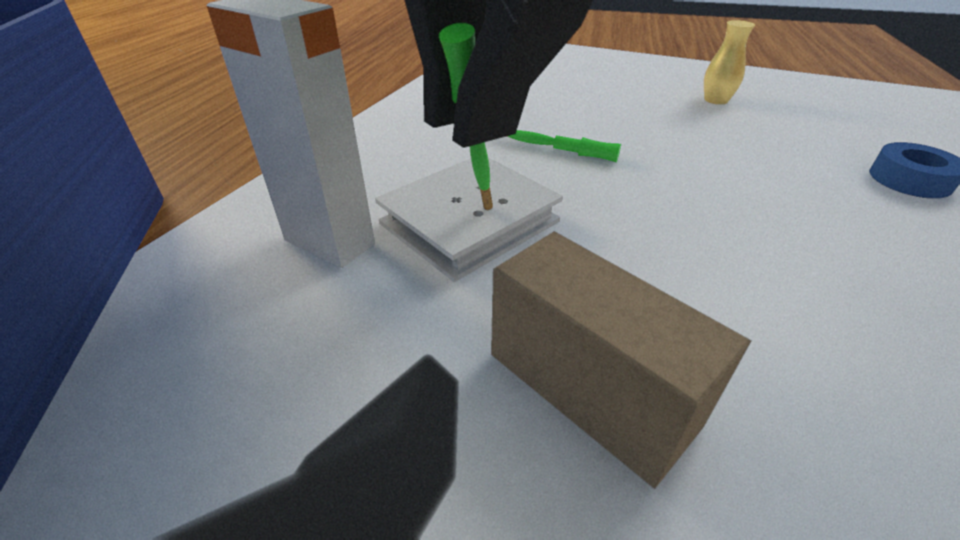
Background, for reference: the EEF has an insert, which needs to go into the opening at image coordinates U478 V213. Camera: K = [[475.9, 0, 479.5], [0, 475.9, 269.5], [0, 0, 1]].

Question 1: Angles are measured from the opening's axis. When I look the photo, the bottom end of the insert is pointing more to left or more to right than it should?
right
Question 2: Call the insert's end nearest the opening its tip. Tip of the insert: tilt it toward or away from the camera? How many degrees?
Toward, 15.0°
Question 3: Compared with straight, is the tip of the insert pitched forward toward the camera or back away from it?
The tip is pitched back away from the camera.
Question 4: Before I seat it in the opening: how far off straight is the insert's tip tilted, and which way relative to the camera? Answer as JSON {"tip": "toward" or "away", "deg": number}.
{"tip": "away", "deg": 15.0}
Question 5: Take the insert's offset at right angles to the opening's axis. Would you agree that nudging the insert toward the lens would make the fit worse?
No
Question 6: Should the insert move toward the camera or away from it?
toward
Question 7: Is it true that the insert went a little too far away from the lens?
Yes
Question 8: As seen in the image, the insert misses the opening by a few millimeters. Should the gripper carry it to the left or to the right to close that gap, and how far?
To the left, 3.7 mm
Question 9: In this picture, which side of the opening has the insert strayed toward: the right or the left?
It has strayed toward the right.
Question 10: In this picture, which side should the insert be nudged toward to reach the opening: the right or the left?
It should be nudged toward the left.
